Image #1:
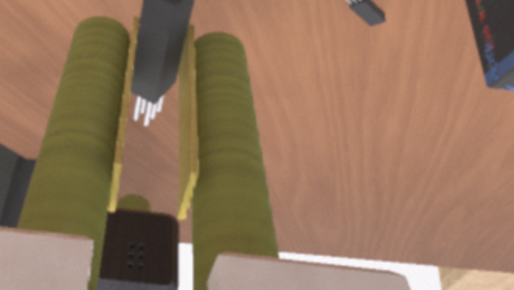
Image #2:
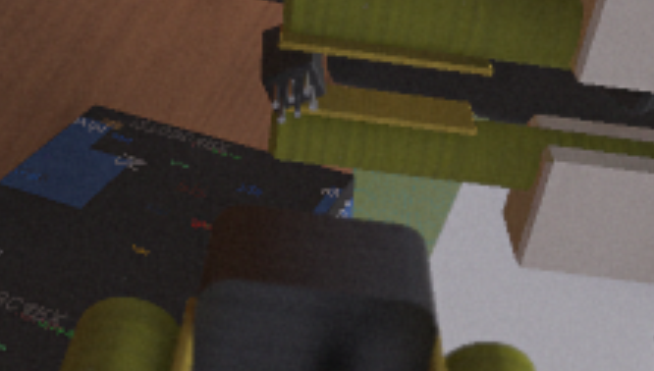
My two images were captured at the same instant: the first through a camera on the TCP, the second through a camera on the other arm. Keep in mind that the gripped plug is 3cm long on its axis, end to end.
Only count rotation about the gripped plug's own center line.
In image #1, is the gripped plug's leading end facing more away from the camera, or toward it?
away
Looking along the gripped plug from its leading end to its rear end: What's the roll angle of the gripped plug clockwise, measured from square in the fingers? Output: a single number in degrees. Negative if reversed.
-29
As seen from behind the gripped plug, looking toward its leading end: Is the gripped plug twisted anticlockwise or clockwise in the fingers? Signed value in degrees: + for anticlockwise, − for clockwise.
-29
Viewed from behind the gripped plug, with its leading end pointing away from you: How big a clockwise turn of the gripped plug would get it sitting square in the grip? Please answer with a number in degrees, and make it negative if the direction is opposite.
-29
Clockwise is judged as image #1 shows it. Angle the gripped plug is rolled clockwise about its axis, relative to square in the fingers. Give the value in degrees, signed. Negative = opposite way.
29
